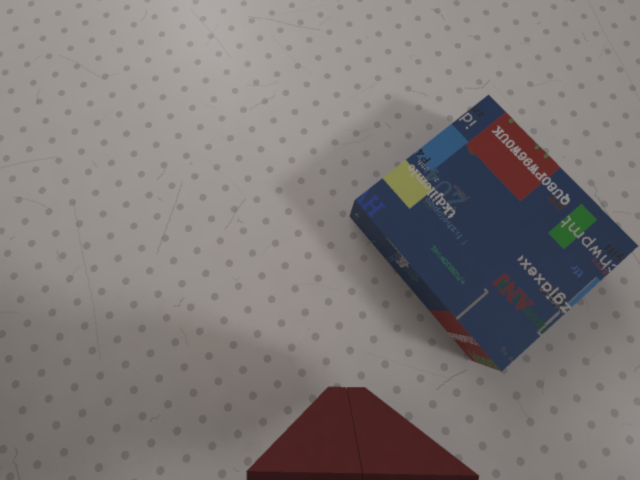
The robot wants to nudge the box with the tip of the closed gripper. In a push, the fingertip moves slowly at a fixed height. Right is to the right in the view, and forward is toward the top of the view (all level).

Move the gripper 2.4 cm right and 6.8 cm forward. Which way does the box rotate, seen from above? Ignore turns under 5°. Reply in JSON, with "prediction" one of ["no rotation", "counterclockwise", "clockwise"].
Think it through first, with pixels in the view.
The push goes from (345, 403) to (405, 216).
In the view, it goes mostly up.
The center of mass is at (480, 229).
The push's line passes left of the center of mass.
Pushing up, left of the center of mass, turns it clockwise.
Answer: {"prediction": "clockwise"}

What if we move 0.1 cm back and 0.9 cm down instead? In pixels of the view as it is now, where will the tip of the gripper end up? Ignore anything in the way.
(344, 400)
